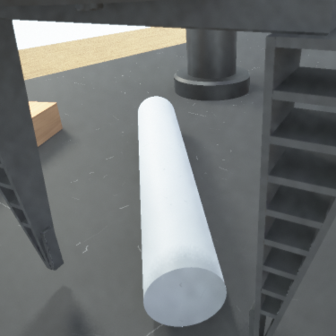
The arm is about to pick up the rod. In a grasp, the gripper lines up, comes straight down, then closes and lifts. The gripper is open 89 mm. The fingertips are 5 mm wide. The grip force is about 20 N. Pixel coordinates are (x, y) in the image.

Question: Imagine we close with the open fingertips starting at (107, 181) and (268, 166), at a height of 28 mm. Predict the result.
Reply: It slips out as the fingers close.
